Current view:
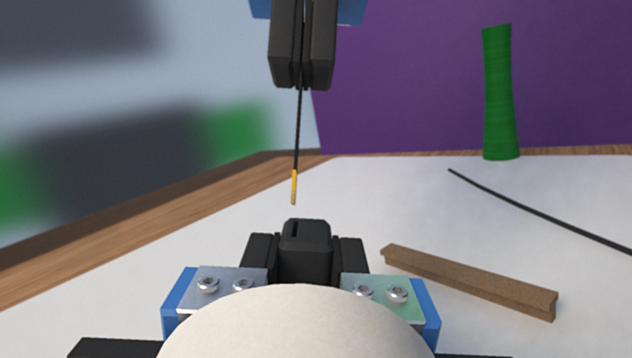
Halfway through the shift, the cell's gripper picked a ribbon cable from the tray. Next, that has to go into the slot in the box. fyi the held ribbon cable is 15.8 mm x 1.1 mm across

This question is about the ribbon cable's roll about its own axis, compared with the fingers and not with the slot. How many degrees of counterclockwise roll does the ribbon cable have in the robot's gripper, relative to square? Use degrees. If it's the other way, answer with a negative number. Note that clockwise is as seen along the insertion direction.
0

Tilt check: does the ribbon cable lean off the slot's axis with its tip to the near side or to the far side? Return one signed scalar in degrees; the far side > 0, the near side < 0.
-19

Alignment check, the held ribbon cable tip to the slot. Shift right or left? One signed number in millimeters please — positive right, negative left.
1.1

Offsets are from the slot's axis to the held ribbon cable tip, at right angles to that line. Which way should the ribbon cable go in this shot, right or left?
It should go right.

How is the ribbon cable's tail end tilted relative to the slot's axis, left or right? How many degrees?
1° right

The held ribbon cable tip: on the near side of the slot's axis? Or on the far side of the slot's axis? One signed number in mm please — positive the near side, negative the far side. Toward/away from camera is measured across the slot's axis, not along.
6.6

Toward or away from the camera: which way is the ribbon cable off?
Toward the camera

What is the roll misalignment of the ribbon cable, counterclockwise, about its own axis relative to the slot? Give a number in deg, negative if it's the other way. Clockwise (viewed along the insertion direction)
0

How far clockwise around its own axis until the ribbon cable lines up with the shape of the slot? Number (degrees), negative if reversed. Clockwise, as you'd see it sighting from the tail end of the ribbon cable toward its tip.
0
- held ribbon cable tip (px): [293, 204]
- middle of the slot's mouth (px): [295, 228]
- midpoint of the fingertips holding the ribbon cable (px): [301, 78]
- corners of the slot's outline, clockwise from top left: [294, 220], [298, 220], [296, 237], [291, 236]
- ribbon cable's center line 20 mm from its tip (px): [297, 143]
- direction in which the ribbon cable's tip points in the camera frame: [-0.06, 0.99, -0.12]
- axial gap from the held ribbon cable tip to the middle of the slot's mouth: 10.6 mm
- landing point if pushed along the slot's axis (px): [291, 235]
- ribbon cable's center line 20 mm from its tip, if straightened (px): [296, 142]
